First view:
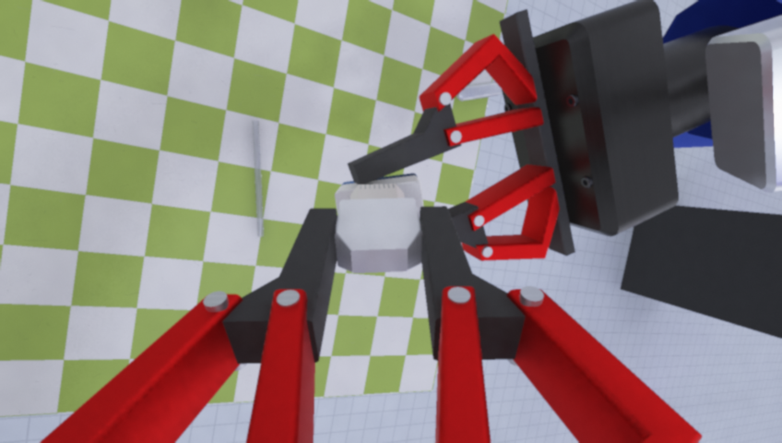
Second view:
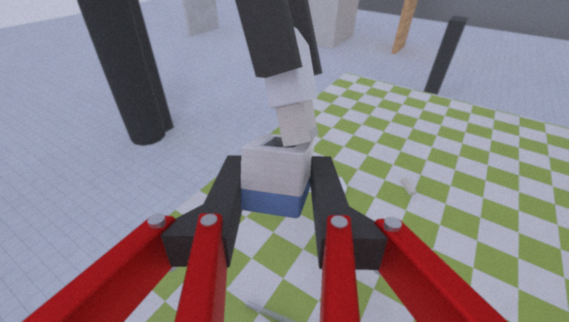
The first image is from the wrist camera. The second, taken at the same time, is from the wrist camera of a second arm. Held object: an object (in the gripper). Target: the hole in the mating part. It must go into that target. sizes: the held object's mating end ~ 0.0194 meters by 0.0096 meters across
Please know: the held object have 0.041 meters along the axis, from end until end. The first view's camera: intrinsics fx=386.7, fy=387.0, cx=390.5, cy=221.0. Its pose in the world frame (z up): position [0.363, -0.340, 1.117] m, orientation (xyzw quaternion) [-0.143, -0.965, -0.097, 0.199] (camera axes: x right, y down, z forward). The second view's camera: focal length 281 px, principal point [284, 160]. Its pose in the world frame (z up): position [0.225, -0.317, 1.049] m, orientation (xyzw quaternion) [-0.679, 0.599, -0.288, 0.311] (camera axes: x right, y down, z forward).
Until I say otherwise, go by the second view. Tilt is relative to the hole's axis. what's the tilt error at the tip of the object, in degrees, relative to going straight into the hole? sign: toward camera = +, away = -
+2°
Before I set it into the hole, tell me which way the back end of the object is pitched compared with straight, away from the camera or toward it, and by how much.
Away from the camera by 2°
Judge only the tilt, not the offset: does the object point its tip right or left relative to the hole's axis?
Right
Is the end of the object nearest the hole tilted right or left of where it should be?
right
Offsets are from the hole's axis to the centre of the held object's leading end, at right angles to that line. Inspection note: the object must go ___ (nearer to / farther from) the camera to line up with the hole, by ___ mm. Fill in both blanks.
Farther from, 1 mm
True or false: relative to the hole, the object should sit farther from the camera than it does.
True
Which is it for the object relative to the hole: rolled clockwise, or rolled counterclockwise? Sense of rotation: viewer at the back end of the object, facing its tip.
Clockwise
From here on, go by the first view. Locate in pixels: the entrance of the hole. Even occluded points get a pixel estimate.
[381, 215]
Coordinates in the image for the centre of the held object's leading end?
[377, 195]
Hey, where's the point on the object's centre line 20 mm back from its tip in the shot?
[378, 223]
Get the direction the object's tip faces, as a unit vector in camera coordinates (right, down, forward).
[-0.05, -0.50, 0.87]
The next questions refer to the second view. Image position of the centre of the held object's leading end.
[302, 139]
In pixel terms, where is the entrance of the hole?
[282, 142]
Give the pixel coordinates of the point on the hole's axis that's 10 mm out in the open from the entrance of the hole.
[283, 116]
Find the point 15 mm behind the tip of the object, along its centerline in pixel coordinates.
[295, 101]
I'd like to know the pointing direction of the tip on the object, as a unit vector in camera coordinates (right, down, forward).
[0.20, 0.96, 0.21]
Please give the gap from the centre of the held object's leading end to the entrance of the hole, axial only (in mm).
2
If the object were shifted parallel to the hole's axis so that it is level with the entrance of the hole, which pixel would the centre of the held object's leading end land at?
[302, 144]
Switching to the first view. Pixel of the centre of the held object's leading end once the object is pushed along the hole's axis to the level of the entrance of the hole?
[377, 195]
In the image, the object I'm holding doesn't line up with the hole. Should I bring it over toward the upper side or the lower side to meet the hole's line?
lower
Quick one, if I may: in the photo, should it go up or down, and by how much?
Down, 8 mm
